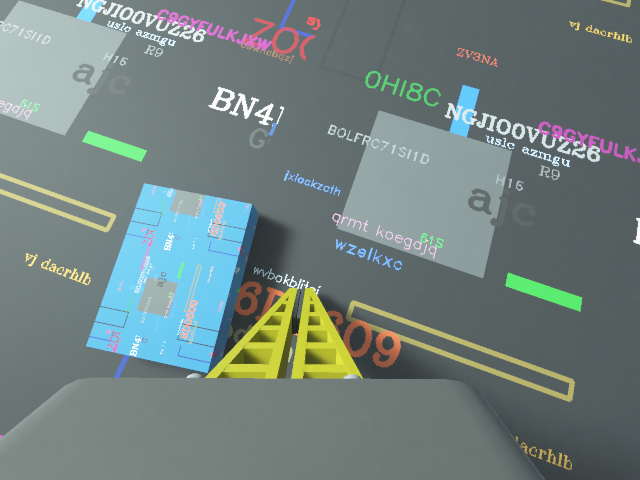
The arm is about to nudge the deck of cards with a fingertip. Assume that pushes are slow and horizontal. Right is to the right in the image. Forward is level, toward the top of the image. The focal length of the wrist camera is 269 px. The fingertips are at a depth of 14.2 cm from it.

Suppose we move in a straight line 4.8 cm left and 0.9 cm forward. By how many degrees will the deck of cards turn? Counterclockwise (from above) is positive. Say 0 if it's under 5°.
0
